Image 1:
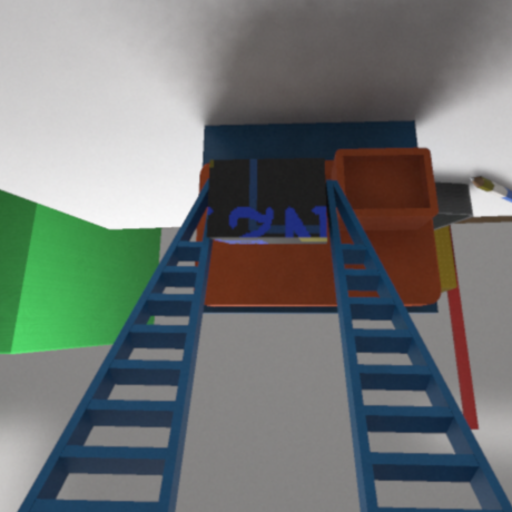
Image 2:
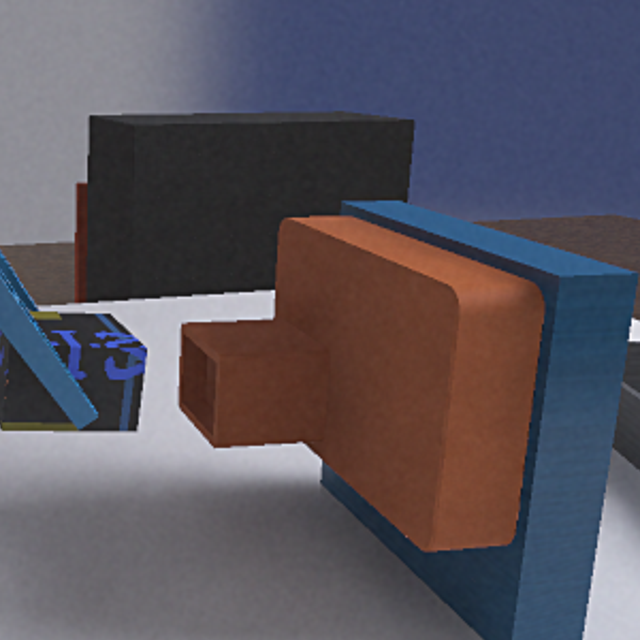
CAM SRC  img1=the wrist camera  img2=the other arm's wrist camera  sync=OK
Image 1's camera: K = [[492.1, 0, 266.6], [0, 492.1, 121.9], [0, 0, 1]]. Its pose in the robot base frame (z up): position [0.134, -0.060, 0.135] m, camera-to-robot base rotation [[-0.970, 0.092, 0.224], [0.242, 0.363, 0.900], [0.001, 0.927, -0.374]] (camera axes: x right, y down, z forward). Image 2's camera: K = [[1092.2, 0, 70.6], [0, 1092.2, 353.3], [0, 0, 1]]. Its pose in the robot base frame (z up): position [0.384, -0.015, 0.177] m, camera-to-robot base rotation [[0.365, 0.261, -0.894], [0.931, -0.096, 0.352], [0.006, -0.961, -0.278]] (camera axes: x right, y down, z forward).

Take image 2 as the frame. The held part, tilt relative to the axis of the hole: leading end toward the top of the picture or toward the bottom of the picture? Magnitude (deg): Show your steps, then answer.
Leading end at (123, 370)
20 mm back along its center line: (37, 368)
If it were straight, that would be at (36, 374)
The difference has a component of 6.3 px toward the top of the picture
At about 4.47 px/mm, that's 6.3 / 4.47 = 1.4 mm
Its rear end leans asin(1.4 / 20) = 4° that way, so its leading end points toward the bottom of the picture
Answer: Down, 4°
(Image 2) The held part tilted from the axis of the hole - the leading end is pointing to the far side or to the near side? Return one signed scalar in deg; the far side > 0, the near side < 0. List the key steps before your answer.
If it were straight, the held part would be seen about 77° from end-on
It's seen about 72° from end-on
Its rear end leans 77 - 72 = 5° to the near side, so its leading end points to the far side
Answer: +5
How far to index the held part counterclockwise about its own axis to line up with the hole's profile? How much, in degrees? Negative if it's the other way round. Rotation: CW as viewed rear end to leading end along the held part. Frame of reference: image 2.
+1
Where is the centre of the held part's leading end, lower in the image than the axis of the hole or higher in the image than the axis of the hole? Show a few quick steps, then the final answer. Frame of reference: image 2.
Leading end at (123, 370), hole at (197, 383)
Gap along the axis ≈ 30.1 mm
Pushed straight in, it lands at (249, 364)
Its miss has a component of 16.1 px toward the top of the picture
Scale that way ≈ 3.98 px/mm
Offset = 16.1 / 3.98 = 4.0 mm
Answer: Higher
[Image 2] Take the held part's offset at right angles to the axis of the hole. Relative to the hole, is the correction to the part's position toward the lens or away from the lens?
Away from the lens
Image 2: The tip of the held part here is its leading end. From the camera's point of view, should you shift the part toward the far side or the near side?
The far side
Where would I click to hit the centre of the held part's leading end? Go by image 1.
(277, 211)
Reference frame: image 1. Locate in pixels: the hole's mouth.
(385, 181)
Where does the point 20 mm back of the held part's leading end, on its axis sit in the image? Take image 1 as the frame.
(270, 202)
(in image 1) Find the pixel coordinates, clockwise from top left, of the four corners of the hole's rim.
(343, 156), (423, 154), (430, 208), (346, 209)
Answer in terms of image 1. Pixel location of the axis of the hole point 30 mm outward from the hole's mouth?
(401, 155)
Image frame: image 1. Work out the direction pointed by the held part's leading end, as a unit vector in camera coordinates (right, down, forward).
[0.12, 0.28, 0.95]
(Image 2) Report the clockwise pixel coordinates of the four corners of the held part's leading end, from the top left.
(110, 314), (147, 348), (137, 432), (102, 390)
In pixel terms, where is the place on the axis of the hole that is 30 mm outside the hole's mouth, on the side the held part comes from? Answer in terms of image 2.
(88, 388)
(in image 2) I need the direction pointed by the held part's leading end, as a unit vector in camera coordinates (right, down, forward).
[0.97, 0.03, 0.26]
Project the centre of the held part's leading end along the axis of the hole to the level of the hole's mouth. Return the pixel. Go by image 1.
(281, 228)
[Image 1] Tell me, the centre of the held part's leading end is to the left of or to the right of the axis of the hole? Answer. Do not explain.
Left
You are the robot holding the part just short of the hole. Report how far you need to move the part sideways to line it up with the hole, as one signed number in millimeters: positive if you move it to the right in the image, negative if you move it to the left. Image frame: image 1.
+38.4 mm
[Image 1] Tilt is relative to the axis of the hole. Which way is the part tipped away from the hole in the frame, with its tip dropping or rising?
rising
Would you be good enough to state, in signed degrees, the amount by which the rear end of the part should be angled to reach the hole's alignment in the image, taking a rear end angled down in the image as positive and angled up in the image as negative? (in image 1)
-5°
